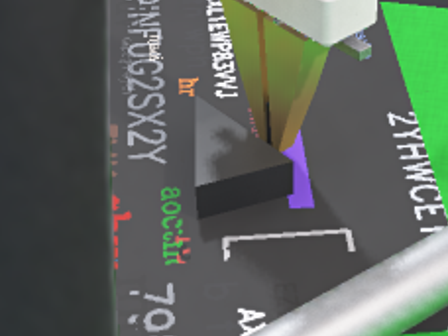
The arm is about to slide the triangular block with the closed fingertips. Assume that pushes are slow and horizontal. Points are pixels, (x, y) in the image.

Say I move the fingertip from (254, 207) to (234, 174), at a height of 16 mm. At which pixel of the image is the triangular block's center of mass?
(228, 162)

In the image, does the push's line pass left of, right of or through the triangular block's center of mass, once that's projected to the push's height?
Through it

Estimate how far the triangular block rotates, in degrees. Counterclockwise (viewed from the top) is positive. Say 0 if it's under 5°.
0
